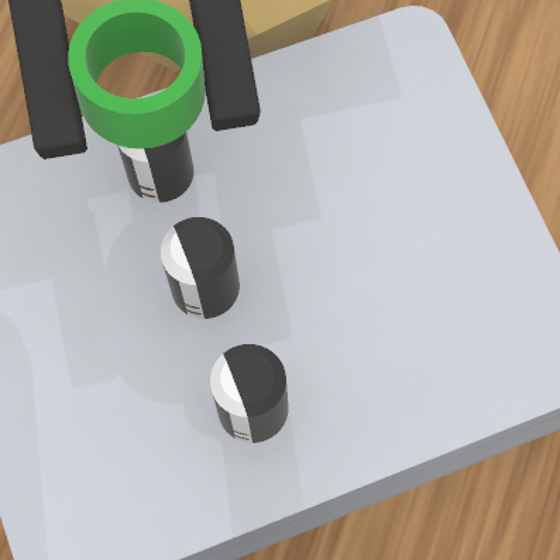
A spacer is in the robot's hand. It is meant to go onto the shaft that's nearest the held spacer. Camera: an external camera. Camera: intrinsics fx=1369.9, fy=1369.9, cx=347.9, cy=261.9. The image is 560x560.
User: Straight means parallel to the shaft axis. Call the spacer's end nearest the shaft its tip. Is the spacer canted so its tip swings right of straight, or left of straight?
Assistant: Left
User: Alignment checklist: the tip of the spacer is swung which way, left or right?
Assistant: left
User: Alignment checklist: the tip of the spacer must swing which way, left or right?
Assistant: right
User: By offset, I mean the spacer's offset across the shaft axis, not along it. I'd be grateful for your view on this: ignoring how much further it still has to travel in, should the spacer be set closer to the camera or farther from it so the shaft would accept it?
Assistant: closer
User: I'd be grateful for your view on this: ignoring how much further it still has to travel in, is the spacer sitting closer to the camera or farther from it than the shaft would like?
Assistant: farther
